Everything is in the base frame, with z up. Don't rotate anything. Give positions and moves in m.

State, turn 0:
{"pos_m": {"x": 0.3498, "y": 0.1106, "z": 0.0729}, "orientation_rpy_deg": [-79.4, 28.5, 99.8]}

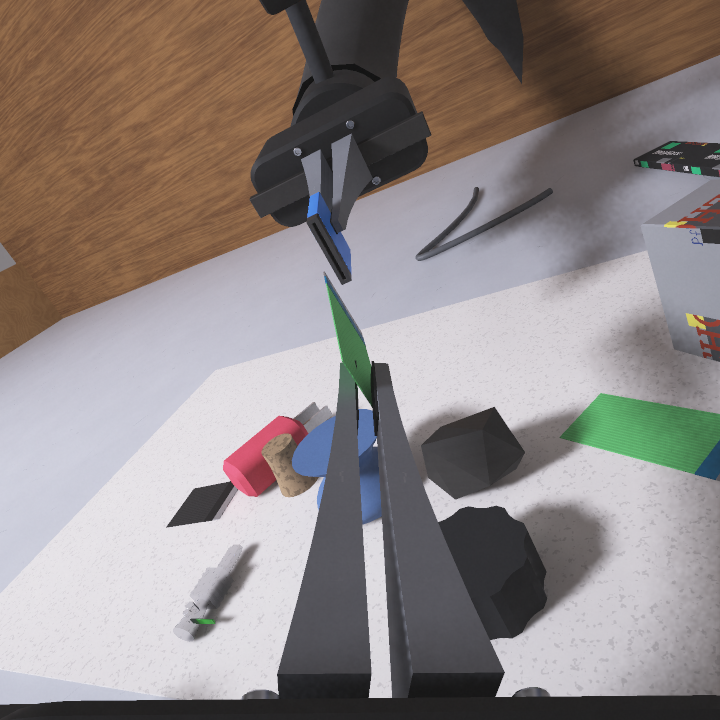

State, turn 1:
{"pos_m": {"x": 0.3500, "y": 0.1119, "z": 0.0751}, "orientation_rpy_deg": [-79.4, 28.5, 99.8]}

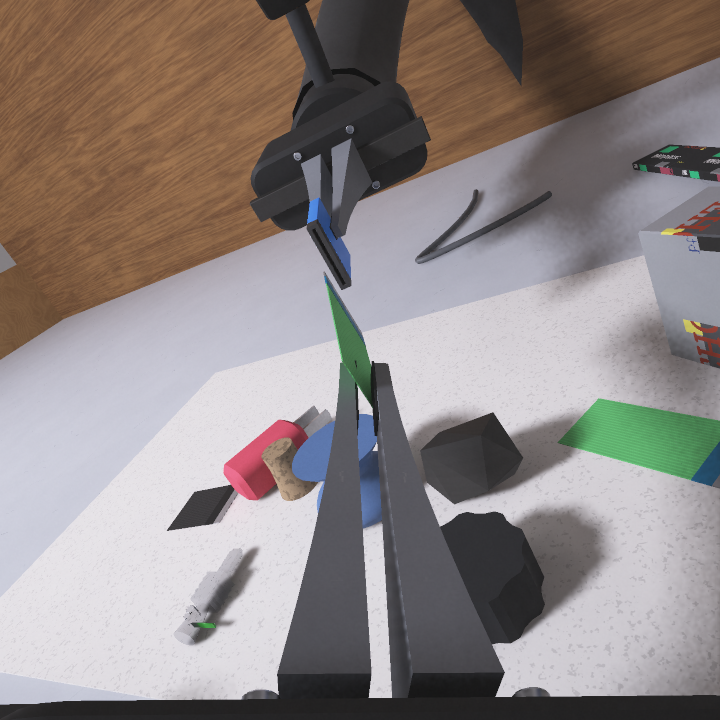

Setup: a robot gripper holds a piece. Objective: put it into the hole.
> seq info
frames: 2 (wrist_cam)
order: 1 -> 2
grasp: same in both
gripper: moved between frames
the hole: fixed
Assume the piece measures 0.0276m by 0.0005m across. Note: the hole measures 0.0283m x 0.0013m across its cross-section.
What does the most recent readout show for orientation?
[-79.4, 28.5, 99.8]
